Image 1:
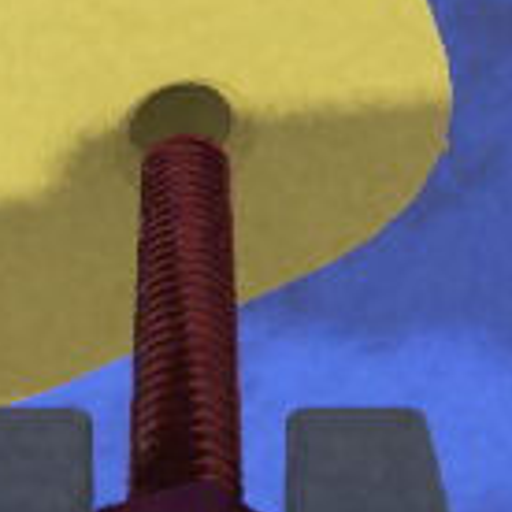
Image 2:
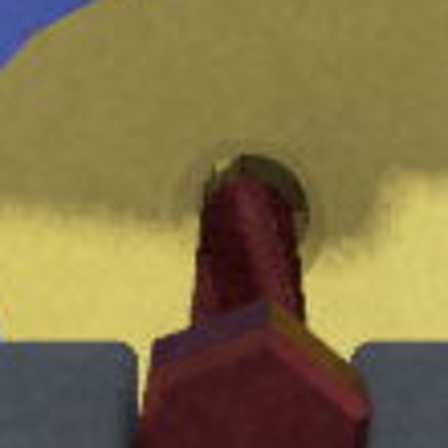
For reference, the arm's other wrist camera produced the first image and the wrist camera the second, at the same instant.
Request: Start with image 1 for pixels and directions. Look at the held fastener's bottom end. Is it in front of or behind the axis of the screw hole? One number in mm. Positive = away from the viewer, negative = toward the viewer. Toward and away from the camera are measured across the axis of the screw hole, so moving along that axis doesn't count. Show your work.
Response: Image 1: tip at [186, 167], screw hole at [185, 139]
Image 2: tip at [247, 225], screw hole at [248, 217]
Let g be the gap along the axis, d the offset away from image 1's camera, and s the offset to the right in image 1
s ≈ -0.8 mm
In image 1 it looks 2.3 mm out along the axis: 0.63 g + 0.78 d = 2.3
In image 2 it looks 0.5 mm out along the axis: 0.35 g - 0.54 d + 0.77 s = 0.5
Solving: g = 3.4 mm, d = 0.2 mm
So: 0.2
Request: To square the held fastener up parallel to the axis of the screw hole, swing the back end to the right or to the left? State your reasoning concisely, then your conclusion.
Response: Tip at [186, 167]
30 mm back along its center line: [185, 442]
If it were straight, that would be at [283, 432]
The difference has a component of 95.0 px to the left
At about 14.48 px/mm, that's 95.0 / 14.48 = 6.6 mm
Its back end leans asin(6.6 / 30) = 13° that way, so its tip points to the right
So: right
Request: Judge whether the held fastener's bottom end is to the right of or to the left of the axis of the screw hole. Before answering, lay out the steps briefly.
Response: Tip at [186, 167], screw hole at [185, 139]
Gap along the axis ≈ 3.4 mm
Pushed straight in, it lands at [177, 143]
Its miss has a component of 9.3 px to the left
Scale that way ≈ 11.41 px/mm
Offset = 9.3 / 11.41 = 0.8 mm
So: left
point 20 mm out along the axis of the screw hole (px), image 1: [244, 294]
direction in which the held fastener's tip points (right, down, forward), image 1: [0.00, -0.45, 0.89]
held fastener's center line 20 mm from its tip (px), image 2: [248, 307]
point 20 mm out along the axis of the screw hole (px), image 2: [184, 294]
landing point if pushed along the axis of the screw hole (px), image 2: [256, 213]
